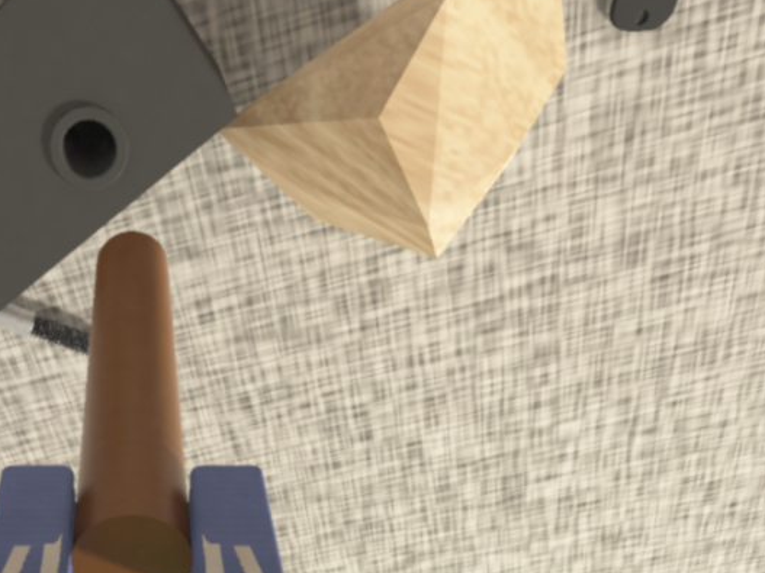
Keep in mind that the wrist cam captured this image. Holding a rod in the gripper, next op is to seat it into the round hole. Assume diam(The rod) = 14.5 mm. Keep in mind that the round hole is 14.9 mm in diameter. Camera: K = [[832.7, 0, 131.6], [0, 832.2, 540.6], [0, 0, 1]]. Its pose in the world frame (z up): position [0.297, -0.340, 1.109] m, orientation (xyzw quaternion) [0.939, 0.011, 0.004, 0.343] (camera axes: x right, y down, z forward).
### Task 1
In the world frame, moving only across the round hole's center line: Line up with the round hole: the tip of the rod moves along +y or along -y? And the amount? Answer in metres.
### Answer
+y, 0.0007 m
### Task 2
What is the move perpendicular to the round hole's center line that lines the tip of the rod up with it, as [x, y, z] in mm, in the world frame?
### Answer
[-11.8, 0.7, 0.0]
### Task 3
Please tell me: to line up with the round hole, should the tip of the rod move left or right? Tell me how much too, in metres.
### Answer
left, 0.0118 m
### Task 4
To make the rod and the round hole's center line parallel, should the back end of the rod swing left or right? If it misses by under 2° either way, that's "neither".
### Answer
neither
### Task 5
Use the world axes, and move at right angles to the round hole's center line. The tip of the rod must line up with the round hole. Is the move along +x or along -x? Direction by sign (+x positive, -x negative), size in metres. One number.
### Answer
-0.0118
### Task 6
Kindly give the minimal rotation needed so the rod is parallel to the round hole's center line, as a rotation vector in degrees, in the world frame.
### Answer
[0, 0, 0]
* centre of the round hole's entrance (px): (88, 149)
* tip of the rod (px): (132, 266)
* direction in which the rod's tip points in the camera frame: [0.00, -0.64, 0.76]
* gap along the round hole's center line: 0.0792 m
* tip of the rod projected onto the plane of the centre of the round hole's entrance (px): (132, 153)
